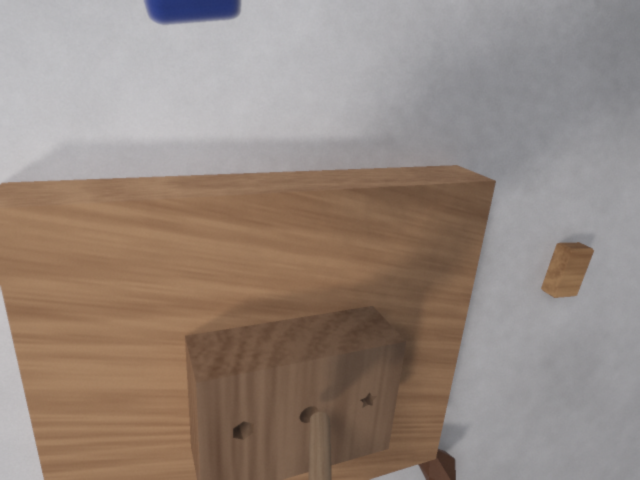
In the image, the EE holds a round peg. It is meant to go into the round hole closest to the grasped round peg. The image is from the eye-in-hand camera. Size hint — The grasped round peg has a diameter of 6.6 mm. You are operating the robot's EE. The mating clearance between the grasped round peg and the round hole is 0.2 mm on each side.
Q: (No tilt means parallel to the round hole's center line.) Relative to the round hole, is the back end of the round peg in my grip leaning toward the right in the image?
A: No

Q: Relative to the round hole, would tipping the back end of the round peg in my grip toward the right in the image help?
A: Yes

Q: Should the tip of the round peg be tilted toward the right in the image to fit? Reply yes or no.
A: no

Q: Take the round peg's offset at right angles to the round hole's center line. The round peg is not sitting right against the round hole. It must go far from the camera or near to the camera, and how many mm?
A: Far from the camera, by 3.4 mm.

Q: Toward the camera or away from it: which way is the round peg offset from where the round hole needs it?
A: Toward

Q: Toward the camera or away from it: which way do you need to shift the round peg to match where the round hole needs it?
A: Away

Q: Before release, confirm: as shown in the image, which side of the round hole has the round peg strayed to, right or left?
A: Right

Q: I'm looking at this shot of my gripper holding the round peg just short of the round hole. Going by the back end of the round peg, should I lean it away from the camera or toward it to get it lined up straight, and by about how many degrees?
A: Away from the camera, 10°

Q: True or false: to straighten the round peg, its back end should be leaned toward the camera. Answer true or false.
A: false
